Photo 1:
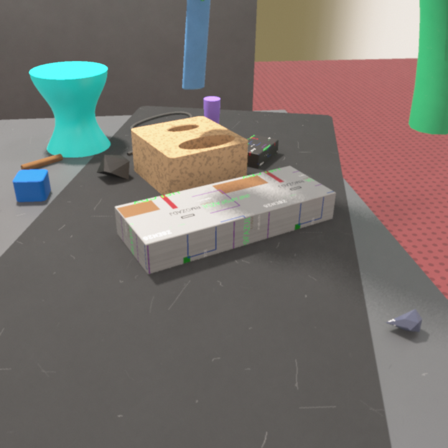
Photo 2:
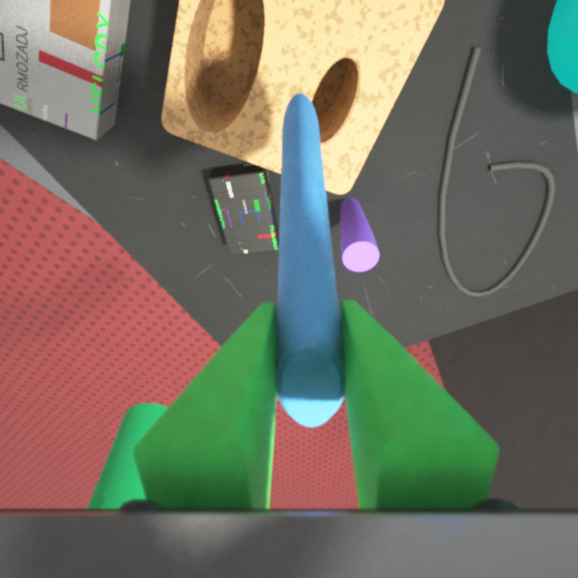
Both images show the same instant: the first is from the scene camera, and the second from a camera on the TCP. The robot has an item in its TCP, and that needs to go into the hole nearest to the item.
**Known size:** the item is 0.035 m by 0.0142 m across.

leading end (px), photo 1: (193, 88)
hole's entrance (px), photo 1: (183, 127)
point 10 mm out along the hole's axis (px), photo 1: (183, 119)
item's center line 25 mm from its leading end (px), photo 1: (194, 64)
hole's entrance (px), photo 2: (332, 103)
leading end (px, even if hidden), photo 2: (300, 139)
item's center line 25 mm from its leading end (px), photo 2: (302, 175)
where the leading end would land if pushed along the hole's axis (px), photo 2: (300, 105)
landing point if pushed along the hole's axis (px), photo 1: (194, 130)
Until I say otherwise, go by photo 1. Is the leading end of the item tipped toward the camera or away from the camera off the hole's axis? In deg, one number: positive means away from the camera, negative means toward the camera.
-7
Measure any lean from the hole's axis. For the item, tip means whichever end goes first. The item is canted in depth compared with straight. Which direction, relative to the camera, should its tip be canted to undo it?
Away from the camera
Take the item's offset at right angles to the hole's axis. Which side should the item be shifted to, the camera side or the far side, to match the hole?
The far side, 9.3 mm.
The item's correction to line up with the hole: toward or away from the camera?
Away
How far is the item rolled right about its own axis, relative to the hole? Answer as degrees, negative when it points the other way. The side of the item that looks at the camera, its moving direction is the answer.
23
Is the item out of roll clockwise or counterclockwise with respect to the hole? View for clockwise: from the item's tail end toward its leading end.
counterclockwise
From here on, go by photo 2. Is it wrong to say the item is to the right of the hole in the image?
Yes
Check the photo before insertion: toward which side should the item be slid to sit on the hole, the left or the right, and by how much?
The right, 15.0 mm
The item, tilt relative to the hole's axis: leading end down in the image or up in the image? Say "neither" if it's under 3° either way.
up
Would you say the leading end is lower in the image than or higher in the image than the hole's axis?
lower
